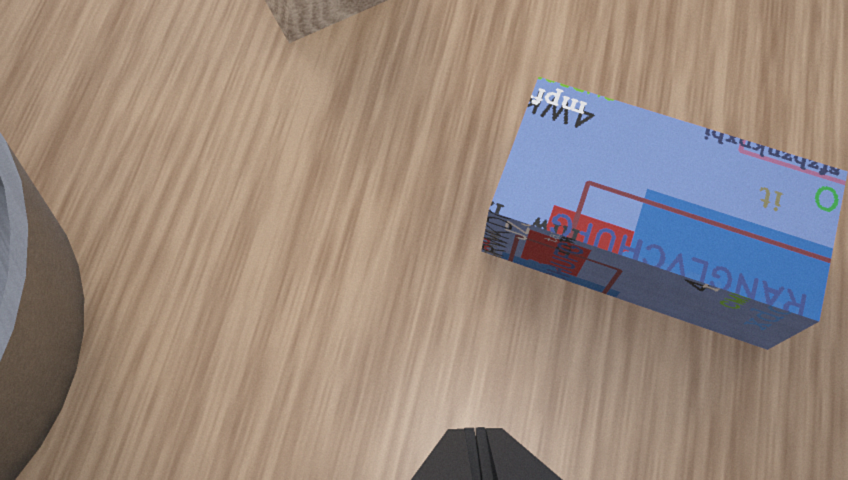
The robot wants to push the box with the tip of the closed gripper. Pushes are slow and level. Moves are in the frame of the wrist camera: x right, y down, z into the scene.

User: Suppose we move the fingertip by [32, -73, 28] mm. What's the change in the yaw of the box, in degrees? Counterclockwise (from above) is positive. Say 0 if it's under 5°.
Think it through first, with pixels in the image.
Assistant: The push goes from [474, 443] to [592, 127].
In the image, it goes mostly up.
The center of mass is at [653, 213].
The push's line passes left of the center of mass.
Pushing up, left of the center of mass, turns it clockwise.
Answer: -46

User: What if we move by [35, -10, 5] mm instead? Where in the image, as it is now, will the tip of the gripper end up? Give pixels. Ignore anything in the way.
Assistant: [627, 394]
